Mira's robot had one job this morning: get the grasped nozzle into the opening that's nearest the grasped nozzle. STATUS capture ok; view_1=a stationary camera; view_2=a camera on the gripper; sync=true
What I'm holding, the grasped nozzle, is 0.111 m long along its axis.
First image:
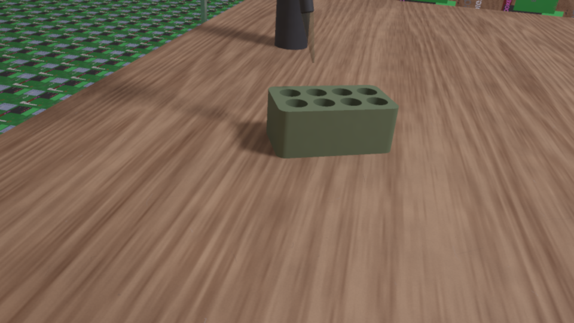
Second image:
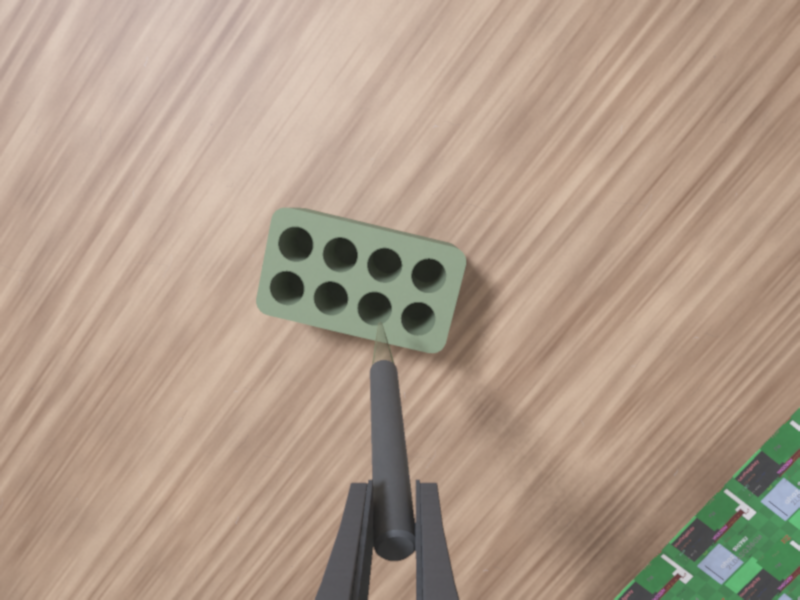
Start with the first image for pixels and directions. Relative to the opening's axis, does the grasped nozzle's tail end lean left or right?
left
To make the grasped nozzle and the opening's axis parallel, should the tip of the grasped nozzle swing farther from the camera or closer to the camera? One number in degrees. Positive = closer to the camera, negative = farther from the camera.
-10
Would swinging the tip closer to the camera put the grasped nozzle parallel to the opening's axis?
no
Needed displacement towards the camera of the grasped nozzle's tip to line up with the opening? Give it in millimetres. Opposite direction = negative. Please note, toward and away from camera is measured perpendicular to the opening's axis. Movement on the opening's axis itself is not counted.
-1
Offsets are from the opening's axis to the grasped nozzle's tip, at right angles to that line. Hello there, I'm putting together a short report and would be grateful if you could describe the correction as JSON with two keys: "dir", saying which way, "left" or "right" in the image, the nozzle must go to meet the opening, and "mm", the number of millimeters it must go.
{"dir": "right", "mm": 5}
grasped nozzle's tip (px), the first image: (313, 62)
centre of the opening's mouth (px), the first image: (316, 92)
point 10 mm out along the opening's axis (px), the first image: (317, 80)
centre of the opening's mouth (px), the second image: (374, 308)
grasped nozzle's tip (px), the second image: (380, 323)
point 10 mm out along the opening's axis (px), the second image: (373, 312)
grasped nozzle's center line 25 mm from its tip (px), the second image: (382, 353)
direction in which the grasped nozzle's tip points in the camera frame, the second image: [-0.08, -0.41, 0.91]
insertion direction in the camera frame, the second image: [0.01, -0.16, 0.99]
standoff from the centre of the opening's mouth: 24 mm
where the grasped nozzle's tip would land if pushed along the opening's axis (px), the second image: (383, 312)
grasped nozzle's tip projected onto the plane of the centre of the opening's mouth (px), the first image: (310, 92)
